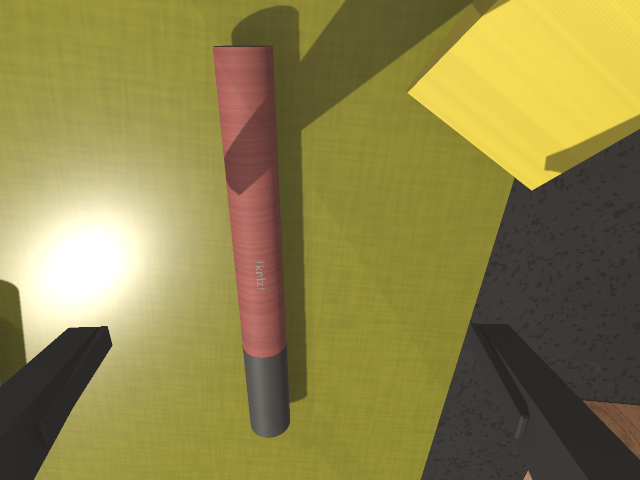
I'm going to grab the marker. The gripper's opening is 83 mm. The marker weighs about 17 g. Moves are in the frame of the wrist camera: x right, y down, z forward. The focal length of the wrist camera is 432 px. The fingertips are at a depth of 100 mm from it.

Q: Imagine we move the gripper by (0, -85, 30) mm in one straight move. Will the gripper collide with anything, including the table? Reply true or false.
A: true

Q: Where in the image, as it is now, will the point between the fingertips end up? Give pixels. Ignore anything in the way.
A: (298, 30)

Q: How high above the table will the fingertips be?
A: -10 mm

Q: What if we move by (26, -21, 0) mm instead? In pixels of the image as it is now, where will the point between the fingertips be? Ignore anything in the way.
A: (403, 243)

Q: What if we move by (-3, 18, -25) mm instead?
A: (262, 468)

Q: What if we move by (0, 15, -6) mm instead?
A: (289, 405)

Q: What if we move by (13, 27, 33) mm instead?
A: (338, 397)

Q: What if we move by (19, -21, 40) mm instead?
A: (356, 242)

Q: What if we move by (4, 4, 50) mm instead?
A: (310, 314)
